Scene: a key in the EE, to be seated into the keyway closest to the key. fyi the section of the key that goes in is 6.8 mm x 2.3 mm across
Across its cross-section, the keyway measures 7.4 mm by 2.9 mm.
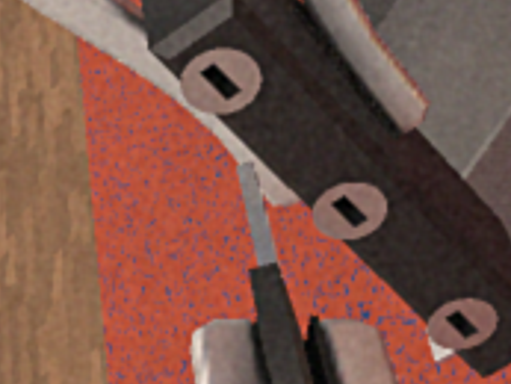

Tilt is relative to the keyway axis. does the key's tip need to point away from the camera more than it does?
no
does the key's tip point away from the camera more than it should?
yes
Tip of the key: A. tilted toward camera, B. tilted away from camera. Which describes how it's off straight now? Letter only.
B
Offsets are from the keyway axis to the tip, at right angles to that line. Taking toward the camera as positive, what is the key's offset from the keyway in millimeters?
-1.9 mm
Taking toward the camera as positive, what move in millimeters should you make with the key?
1.9 mm
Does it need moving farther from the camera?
No.
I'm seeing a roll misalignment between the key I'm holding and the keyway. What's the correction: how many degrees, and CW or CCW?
22° CCW
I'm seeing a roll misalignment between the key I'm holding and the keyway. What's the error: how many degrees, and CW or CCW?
22° CW
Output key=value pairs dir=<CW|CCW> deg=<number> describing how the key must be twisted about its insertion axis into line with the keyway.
dir=CCW deg=22
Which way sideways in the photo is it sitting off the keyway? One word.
right
